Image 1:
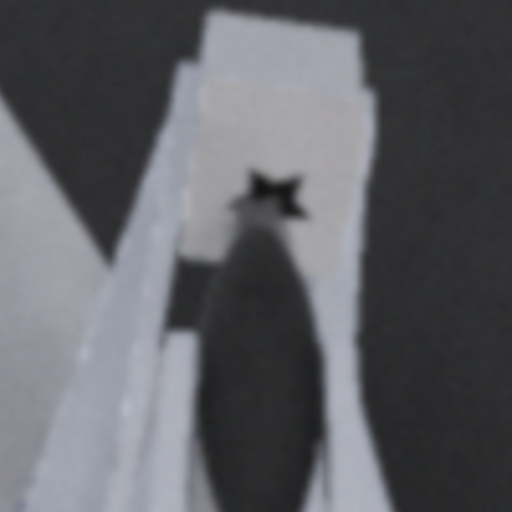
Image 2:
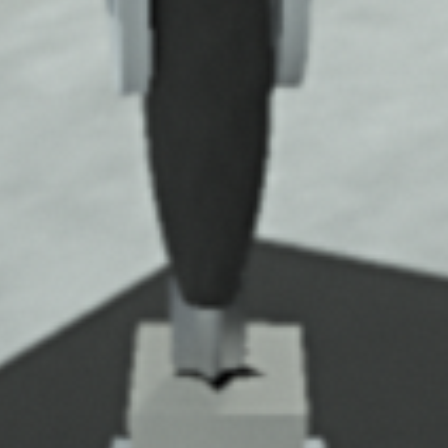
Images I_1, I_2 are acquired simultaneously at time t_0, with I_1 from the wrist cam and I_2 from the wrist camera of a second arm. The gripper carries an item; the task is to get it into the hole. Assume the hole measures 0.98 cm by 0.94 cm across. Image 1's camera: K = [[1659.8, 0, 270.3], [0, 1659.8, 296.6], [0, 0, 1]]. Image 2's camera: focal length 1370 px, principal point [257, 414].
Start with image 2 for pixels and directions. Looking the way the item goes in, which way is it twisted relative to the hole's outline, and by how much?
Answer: Counterclockwise, 9°
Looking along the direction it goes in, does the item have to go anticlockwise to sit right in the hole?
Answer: No
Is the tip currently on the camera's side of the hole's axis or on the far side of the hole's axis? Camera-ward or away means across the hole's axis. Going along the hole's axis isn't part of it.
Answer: camera's side
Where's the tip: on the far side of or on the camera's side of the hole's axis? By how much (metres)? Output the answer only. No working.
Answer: camera's side, 0.002 m
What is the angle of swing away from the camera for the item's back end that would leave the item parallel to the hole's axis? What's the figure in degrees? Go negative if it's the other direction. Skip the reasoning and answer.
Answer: -5
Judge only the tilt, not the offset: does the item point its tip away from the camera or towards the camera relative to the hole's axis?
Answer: towards
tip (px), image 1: [257, 218]
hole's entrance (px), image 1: [270, 201]
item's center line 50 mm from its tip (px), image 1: [260, 493]
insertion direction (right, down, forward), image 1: [0.00, -0.63, 0.78]
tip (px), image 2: [207, 363]
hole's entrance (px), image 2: [218, 367]
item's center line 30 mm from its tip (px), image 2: [207, 103]
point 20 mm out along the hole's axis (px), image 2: [219, 208]
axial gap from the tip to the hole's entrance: 0.002 m
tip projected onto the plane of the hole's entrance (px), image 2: [207, 374]
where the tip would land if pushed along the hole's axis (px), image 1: [257, 211]
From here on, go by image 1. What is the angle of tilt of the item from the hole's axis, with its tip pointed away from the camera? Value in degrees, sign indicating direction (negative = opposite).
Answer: 5
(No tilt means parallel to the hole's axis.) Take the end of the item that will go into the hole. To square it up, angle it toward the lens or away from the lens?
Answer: Toward the lens
